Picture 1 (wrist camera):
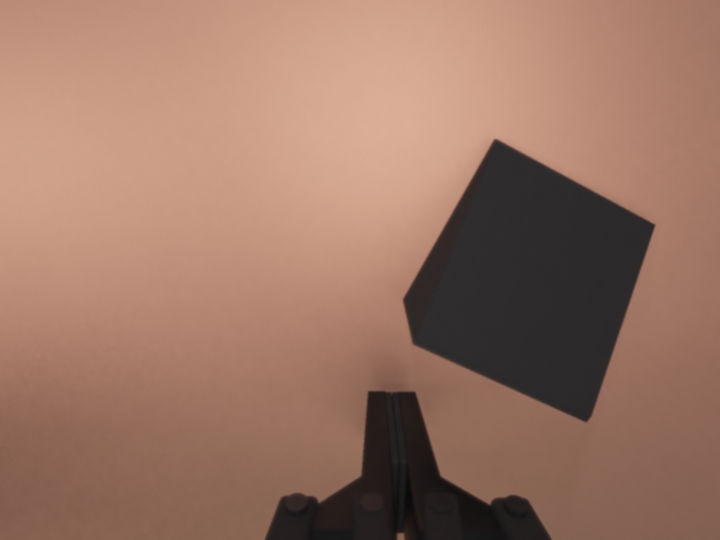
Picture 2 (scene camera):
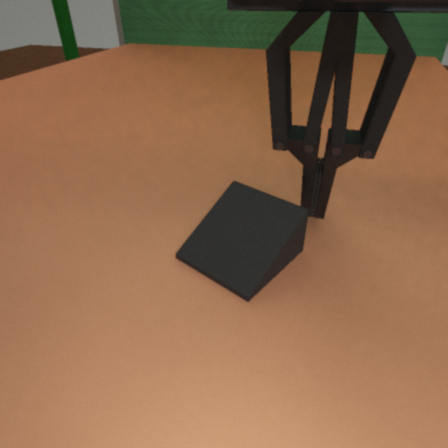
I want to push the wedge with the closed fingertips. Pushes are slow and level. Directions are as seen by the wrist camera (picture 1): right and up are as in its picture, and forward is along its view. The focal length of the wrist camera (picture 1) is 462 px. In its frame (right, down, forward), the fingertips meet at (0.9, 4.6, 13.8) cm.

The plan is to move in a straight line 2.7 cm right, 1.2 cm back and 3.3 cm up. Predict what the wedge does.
It slides along with almost no turn.
